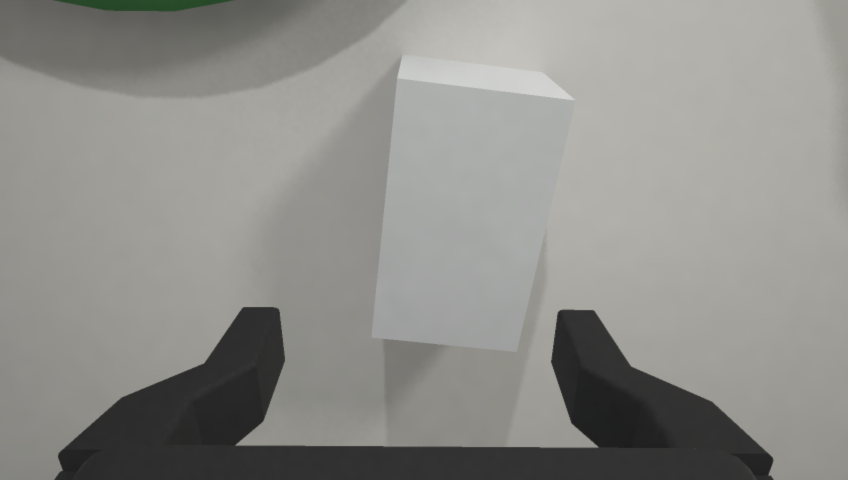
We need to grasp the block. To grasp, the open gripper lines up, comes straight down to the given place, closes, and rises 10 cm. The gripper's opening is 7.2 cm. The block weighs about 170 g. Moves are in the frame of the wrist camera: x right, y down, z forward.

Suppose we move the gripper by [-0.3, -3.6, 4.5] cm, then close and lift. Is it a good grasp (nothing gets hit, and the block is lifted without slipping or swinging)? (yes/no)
no

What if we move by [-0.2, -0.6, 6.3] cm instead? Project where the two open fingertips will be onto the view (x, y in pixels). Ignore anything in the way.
[317, 292] and [509, 294]

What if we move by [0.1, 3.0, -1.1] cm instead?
[275, 464] and [567, 466]

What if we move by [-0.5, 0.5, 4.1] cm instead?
[297, 330] and [510, 331]

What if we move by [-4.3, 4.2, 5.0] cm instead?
[196, 431] and [401, 433]
